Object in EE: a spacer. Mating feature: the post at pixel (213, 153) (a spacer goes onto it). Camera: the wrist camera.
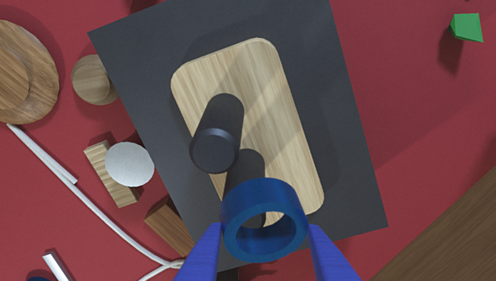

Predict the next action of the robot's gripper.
Swing the spacer's rear end 12° to the left and 10° nearer to the camera, pivoting on its leading end. Shift the spacer 22 mm to the left and 15 mm nearer to the camera. Then push it straight on.

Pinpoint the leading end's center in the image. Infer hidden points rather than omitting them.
(259, 208)

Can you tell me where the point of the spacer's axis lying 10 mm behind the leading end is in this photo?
(264, 226)

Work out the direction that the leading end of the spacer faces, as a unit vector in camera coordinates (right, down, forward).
[-0.16, -0.55, 0.82]

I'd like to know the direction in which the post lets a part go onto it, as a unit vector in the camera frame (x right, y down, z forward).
[0.03, -0.39, 0.92]

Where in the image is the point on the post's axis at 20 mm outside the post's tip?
(207, 176)

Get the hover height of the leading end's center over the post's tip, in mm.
14 mm
